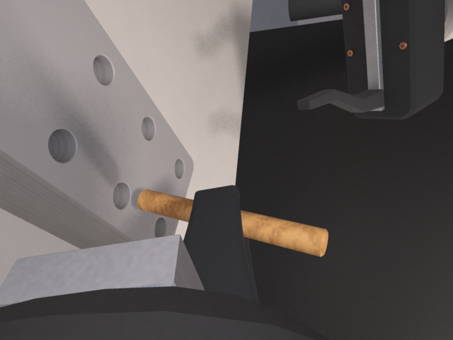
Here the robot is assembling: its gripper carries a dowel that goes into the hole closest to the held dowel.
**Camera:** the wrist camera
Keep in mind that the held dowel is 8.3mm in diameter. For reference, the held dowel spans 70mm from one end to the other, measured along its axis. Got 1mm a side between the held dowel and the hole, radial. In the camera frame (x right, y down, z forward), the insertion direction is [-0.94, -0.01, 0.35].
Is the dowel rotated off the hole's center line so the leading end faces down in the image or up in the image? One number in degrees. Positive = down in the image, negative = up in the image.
-8

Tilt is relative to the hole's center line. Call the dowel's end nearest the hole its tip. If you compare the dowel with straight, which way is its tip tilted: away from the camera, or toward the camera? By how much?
Away from the camera, 5 degrees

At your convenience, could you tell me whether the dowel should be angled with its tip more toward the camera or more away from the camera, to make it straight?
Toward

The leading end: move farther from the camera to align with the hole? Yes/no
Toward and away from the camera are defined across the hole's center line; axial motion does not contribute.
no

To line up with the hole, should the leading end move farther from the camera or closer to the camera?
closer

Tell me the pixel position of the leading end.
(143, 199)

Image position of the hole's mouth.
(122, 195)

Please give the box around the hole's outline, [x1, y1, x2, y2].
[113, 182, 130, 208]

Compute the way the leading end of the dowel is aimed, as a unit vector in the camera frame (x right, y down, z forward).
[-0.88, -0.15, 0.44]

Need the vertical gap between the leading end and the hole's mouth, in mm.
6.8

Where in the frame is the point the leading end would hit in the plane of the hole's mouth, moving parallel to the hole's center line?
(129, 198)

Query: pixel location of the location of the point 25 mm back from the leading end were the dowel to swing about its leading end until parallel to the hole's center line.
(201, 202)

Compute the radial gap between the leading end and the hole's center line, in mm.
4.2
